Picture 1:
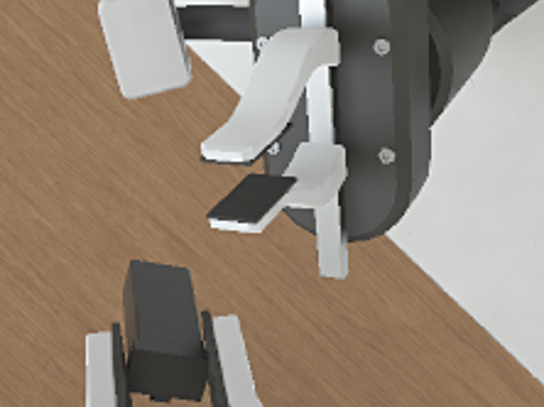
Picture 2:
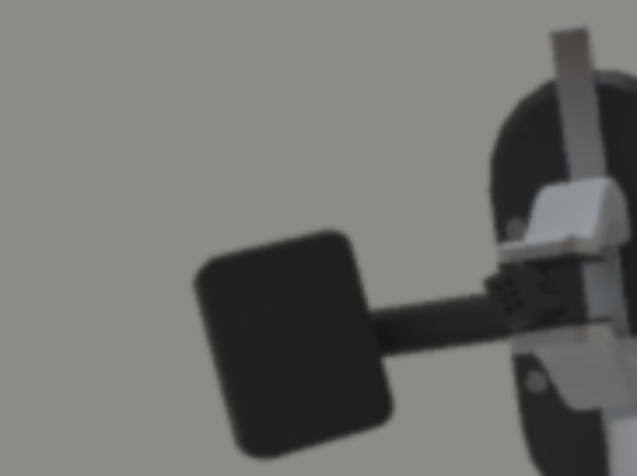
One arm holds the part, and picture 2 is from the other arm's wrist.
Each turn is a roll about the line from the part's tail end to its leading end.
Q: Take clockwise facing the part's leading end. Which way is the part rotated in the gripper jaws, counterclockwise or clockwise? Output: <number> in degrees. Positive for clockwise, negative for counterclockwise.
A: -19

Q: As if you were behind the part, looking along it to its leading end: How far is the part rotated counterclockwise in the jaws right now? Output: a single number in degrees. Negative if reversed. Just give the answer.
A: -19

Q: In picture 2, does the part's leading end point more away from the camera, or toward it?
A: toward

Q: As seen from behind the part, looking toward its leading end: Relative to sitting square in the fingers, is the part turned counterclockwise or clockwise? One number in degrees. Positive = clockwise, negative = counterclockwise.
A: +19
